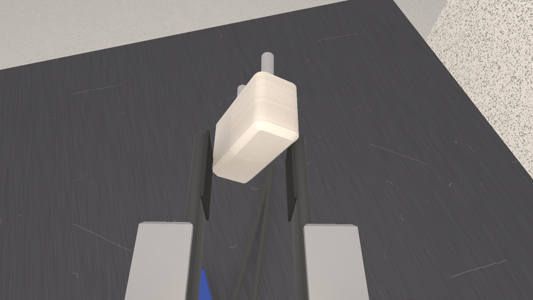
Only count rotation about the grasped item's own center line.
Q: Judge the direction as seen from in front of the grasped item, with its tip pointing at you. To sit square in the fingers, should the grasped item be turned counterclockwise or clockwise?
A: clockwise
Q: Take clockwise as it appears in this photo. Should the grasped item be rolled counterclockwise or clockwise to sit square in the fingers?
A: counterclockwise
